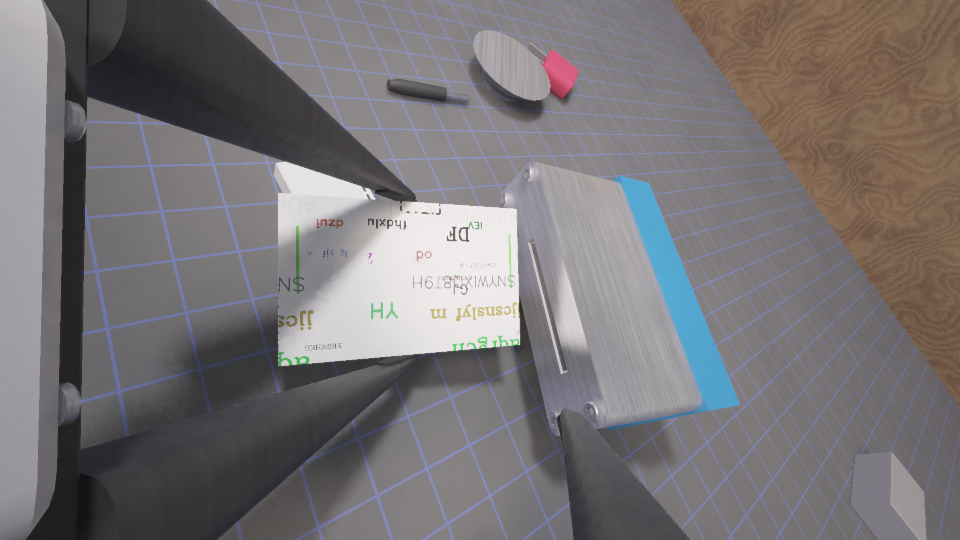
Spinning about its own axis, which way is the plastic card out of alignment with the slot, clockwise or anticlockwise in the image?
It's out clockwise.
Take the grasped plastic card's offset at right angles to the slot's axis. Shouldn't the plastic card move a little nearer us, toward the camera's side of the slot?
Yes
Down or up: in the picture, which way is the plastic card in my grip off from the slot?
up
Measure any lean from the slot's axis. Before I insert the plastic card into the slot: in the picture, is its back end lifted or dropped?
Dropped
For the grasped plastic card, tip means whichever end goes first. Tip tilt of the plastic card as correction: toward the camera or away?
As correction, the tip should be tilted 6.1° away from the camera.
